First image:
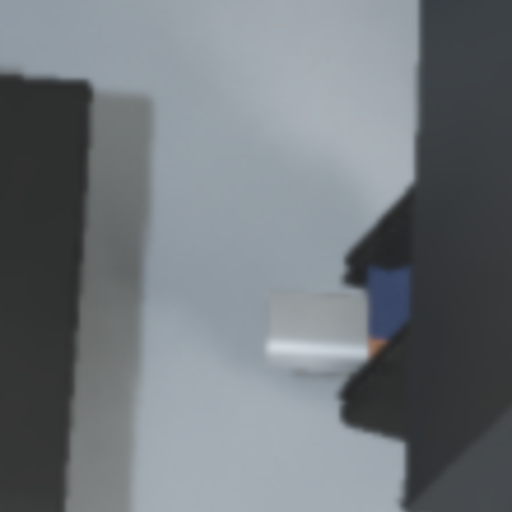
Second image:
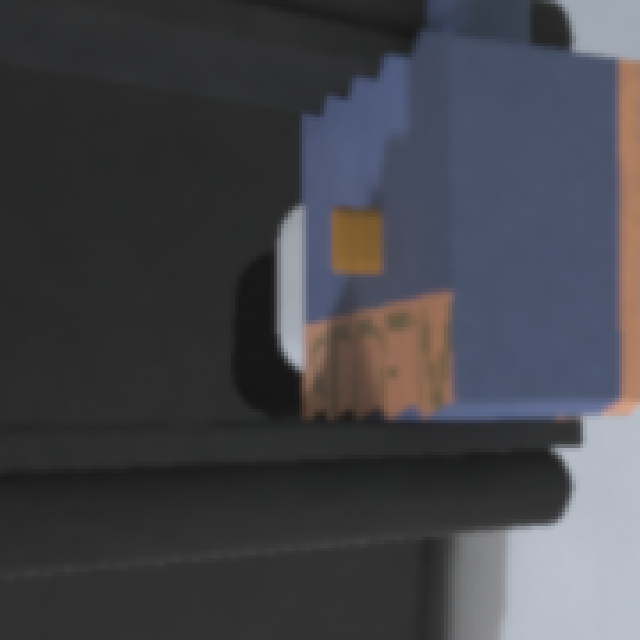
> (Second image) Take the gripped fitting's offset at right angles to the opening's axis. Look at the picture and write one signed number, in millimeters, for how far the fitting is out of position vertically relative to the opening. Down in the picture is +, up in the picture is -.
-1.5 mm
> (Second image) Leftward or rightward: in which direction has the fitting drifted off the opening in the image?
Leftward
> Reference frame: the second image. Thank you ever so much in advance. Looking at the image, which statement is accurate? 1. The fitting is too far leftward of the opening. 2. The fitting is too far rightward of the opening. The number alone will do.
1
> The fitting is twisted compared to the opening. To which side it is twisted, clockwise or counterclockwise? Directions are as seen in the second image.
Counterclockwise
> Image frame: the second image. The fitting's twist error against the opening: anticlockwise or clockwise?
The twist error is anticlockwise.
